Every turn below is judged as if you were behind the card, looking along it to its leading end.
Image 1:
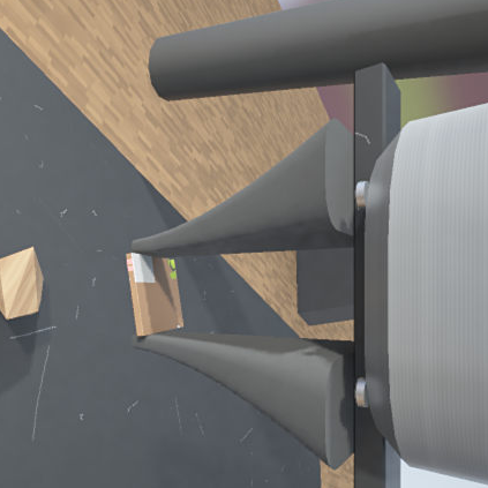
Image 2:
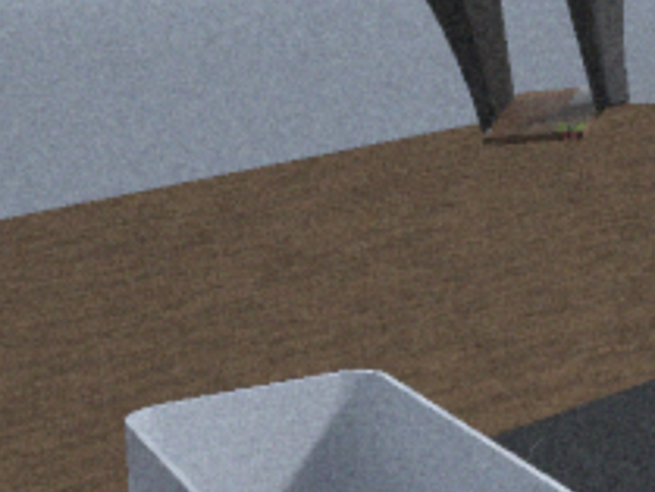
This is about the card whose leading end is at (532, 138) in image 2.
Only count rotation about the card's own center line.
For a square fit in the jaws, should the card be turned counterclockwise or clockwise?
Clockwise
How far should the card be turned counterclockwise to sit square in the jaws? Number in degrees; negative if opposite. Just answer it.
-8.4
